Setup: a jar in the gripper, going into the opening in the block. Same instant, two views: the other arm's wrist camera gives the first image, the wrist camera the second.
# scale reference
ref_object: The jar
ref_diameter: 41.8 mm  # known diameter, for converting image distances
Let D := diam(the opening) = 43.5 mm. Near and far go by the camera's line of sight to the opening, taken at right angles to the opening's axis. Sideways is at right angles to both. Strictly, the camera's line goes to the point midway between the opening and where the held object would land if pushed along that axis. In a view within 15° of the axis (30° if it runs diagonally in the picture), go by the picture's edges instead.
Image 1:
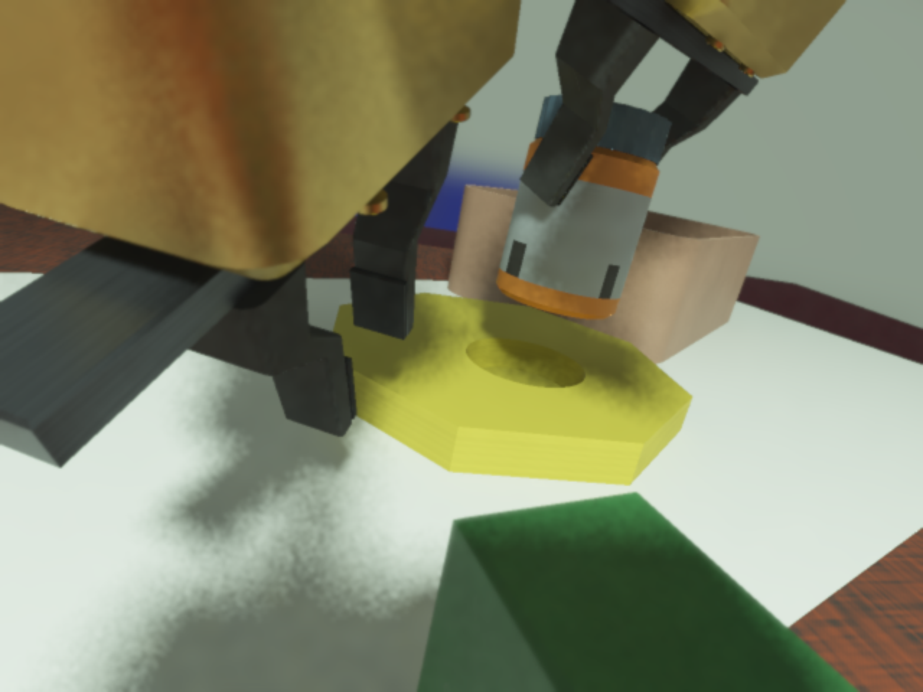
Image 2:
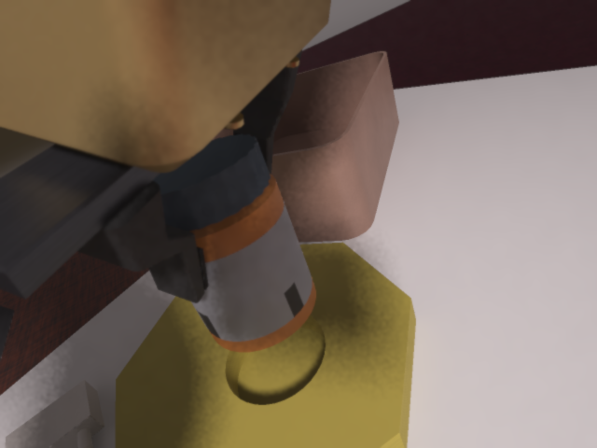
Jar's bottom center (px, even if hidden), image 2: (264, 308)
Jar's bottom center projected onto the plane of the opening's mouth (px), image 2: (284, 345)
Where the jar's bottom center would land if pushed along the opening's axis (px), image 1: (538, 362)

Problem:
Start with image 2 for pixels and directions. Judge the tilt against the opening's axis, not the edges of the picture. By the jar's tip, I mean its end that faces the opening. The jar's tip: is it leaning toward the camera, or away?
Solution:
toward

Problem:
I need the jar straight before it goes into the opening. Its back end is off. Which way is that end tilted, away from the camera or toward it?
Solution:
Away from the camera.
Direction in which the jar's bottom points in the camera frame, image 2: [0.30, 0.83, 0.48]
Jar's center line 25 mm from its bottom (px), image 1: (573, 229)
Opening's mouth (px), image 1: (525, 360)
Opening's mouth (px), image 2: (274, 351)
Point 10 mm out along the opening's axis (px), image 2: (265, 336)
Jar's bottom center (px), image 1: (553, 301)
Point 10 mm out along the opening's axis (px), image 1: (531, 334)
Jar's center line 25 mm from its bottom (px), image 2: (239, 257)

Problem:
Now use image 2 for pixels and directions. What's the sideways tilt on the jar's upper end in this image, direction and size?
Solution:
Right, 2.5°

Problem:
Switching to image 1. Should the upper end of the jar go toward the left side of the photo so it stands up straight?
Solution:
Yes

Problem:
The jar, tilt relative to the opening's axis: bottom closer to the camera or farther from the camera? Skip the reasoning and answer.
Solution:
Closer

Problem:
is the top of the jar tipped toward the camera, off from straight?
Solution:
no
